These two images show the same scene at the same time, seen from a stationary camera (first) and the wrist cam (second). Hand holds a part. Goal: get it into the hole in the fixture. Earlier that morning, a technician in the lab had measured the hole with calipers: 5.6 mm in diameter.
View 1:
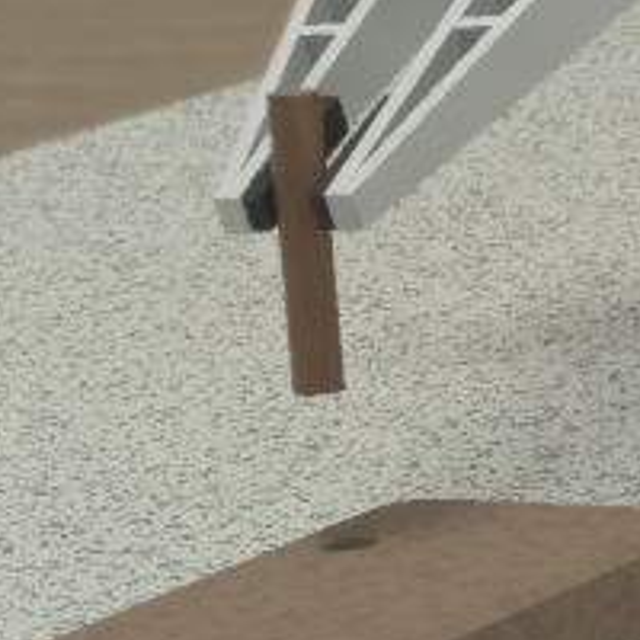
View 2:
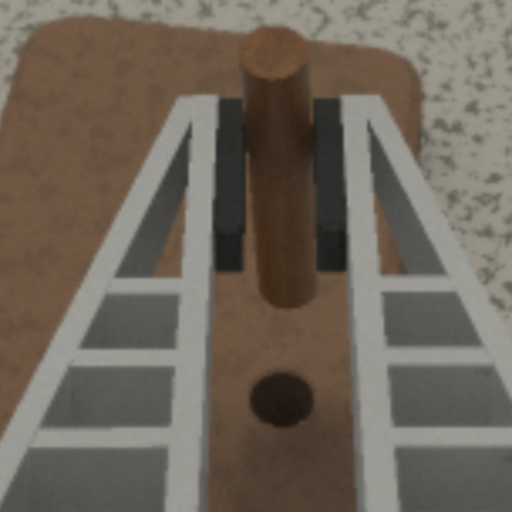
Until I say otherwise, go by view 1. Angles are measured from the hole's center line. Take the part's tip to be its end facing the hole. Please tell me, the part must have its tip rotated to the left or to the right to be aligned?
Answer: To the right.
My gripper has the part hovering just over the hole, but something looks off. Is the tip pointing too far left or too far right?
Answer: Too far left.
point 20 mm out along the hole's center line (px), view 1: (321, 339)
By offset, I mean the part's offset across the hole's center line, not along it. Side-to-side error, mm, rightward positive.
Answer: -0.9 mm
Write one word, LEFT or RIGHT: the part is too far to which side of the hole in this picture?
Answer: LEFT
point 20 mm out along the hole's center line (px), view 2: (281, 255)
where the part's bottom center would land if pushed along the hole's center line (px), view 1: (340, 545)
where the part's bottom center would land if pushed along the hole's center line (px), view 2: (289, 390)
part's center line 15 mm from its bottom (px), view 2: (281, 169)
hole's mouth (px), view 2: (281, 397)
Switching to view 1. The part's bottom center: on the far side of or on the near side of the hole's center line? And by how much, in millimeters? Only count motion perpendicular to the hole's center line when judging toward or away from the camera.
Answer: 0.3 mm to the near side
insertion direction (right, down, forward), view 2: [0.01, 0.65, 0.76]
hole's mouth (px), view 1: (349, 543)
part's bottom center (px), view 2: (288, 283)
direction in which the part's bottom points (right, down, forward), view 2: [0.05, 0.63, 0.78]
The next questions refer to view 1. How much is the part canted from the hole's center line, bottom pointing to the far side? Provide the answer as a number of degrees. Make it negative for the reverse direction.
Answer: 0
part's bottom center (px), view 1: (319, 390)
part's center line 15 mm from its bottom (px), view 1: (305, 235)
